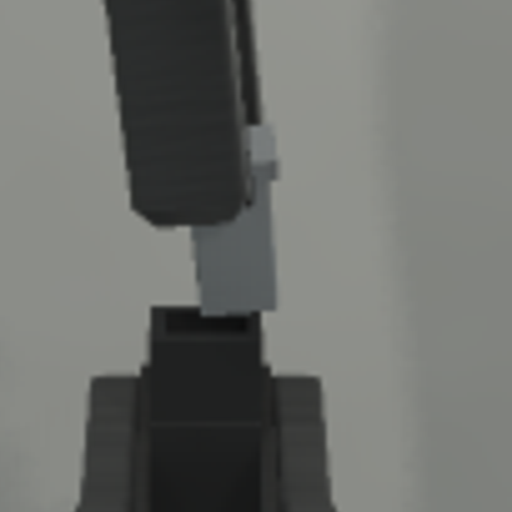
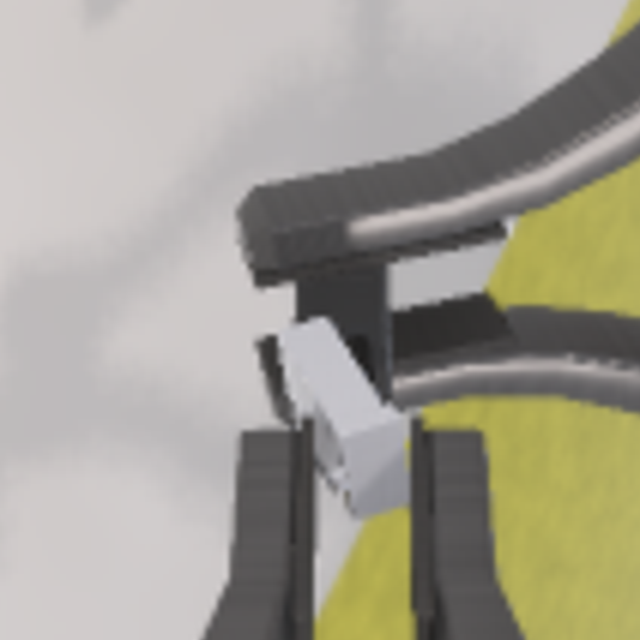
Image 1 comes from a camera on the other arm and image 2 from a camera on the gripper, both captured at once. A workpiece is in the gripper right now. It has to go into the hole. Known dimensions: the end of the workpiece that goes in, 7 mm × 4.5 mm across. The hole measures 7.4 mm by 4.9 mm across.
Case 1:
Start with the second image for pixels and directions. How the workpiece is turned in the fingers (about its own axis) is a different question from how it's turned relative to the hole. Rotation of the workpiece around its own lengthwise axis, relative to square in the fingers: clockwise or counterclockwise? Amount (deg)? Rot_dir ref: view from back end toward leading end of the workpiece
8 degrees counterclockwise
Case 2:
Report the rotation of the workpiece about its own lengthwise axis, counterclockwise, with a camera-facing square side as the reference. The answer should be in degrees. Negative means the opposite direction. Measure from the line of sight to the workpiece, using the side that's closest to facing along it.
-17
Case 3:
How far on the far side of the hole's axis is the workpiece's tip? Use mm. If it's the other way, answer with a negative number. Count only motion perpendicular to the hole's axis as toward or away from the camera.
-2.5
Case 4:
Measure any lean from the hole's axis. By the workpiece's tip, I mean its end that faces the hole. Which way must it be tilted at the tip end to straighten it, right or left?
right
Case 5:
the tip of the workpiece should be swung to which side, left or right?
right
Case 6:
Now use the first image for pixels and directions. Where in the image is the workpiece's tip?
[239, 298]
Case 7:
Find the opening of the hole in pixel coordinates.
[205, 322]
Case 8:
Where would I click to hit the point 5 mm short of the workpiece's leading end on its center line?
[235, 256]
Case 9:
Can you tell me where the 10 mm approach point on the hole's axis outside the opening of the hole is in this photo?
[205, 216]
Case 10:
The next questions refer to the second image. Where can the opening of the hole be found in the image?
[344, 375]
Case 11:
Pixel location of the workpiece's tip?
[306, 355]
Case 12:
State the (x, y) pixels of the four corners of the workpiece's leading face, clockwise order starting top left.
[274, 329], [326, 313], [338, 379], [287, 396]
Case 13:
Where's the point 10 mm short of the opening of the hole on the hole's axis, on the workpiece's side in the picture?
[343, 439]
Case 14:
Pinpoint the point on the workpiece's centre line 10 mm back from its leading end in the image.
[346, 420]
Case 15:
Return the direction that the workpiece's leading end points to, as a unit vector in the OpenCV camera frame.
[-0.36, -0.50, 0.79]
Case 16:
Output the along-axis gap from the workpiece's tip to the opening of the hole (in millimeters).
1.1
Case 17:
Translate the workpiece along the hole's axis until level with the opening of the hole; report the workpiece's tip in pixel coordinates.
[307, 348]
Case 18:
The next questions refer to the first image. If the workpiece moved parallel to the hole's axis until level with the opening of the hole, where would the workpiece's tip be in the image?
[239, 309]
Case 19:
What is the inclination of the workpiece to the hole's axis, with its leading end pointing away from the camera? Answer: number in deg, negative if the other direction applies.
19
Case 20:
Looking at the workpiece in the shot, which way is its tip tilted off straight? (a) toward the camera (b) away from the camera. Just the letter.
b
